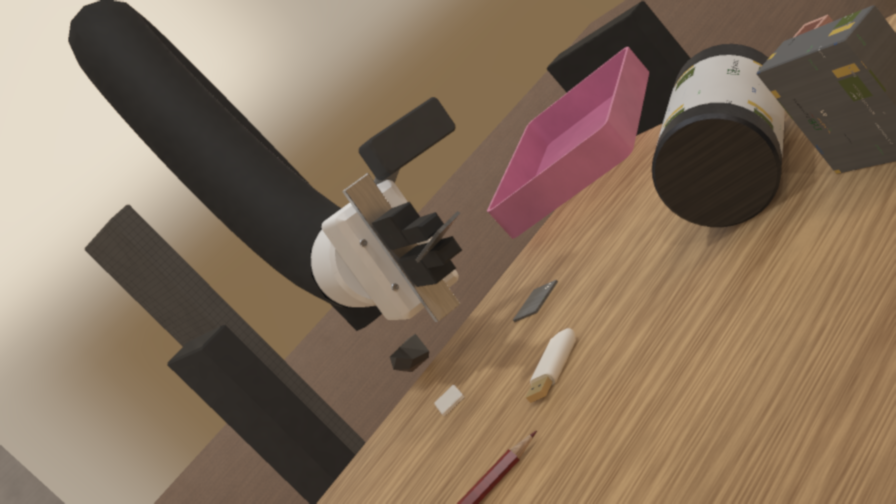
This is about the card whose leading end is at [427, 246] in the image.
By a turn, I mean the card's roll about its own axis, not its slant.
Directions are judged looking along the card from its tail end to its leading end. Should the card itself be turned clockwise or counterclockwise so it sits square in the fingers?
counterclockwise
